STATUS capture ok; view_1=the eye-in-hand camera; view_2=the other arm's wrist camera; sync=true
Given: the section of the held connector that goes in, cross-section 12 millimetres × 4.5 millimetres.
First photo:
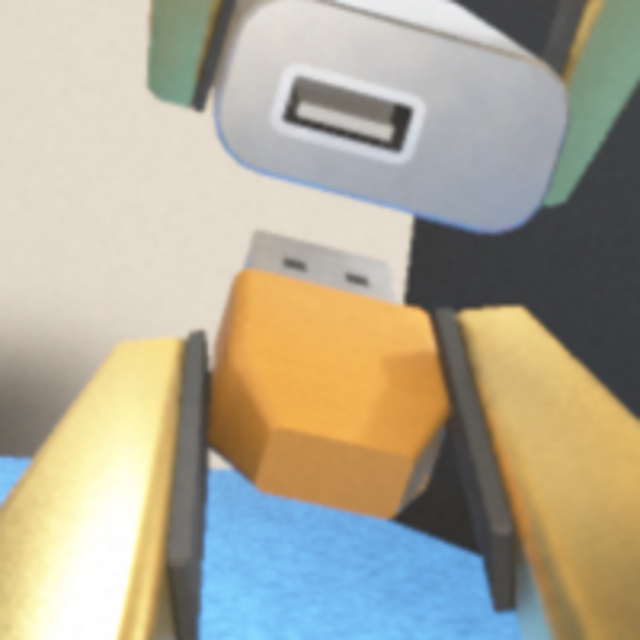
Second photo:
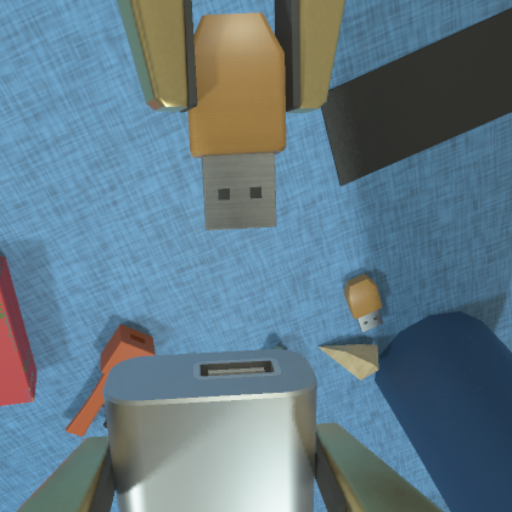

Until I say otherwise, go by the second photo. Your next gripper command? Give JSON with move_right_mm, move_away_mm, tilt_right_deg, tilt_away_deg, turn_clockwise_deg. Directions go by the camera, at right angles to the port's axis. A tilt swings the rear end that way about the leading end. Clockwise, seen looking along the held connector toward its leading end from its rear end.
{"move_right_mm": -1.3, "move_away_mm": -10.3, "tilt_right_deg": 1, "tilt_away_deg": -8, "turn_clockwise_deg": 0}
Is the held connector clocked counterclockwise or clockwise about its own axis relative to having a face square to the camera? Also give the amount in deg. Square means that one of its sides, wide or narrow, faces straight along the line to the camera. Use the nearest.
4 degrees counterclockwise
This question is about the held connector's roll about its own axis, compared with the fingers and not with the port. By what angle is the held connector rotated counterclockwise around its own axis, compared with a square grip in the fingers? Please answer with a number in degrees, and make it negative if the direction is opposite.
-20
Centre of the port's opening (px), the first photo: x=348, y=114
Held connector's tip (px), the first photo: x=315, y=268
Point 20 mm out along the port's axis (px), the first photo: x=370, y=156
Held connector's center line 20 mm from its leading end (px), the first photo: x=325, y=382
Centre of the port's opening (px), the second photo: x=236, y=368
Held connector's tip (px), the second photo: x=240, y=228
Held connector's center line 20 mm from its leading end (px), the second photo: x=235, y=102
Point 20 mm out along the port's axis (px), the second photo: x=232, y=252
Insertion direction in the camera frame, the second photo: [0.04, 0.92, 0.39]
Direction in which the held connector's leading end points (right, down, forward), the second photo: [0.05, 0.97, 0.25]
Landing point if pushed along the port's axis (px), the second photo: x=243, y=345
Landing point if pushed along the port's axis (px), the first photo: x=299, y=206
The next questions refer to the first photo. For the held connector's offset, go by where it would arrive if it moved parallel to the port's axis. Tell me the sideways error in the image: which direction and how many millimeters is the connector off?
Left, 4.9 mm
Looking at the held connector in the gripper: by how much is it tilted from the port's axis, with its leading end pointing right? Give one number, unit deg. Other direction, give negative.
+2
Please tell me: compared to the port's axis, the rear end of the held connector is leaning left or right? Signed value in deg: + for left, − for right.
+2
